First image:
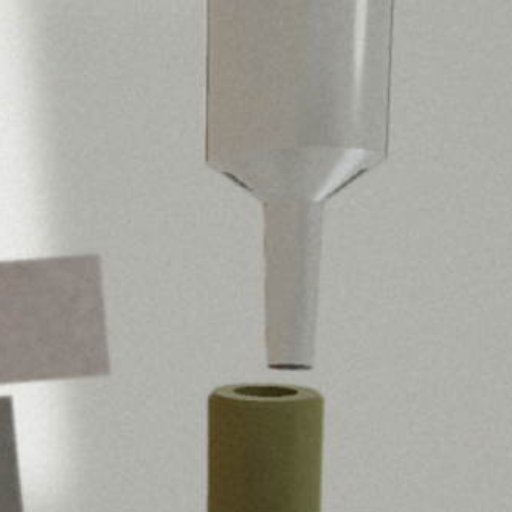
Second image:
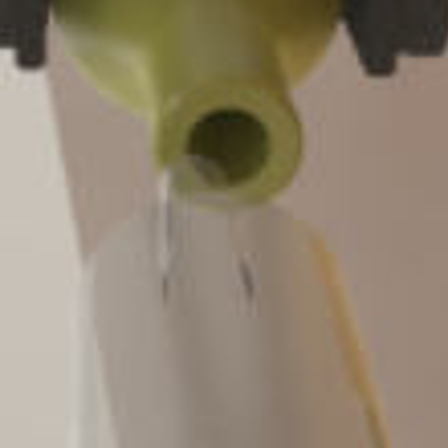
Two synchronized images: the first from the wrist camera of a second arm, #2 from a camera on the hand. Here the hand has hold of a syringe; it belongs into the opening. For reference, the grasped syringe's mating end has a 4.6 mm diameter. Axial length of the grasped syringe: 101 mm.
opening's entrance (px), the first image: (265, 391)
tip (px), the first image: (289, 367)
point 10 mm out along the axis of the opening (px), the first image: (268, 259)
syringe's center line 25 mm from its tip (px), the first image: (297, 31)
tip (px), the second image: (193, 184)
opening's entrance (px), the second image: (228, 147)
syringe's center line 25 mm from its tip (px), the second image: (226, 421)
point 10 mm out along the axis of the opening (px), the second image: (243, 223)
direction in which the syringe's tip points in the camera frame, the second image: [0.04, -0.29, 0.96]
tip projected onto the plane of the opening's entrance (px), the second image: (191, 173)
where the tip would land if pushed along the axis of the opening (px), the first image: (289, 387)
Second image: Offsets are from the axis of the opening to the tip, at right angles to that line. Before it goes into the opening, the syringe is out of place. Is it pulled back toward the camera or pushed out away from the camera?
Pushed out
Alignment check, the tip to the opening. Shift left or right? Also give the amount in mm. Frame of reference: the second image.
right, 2.4 mm
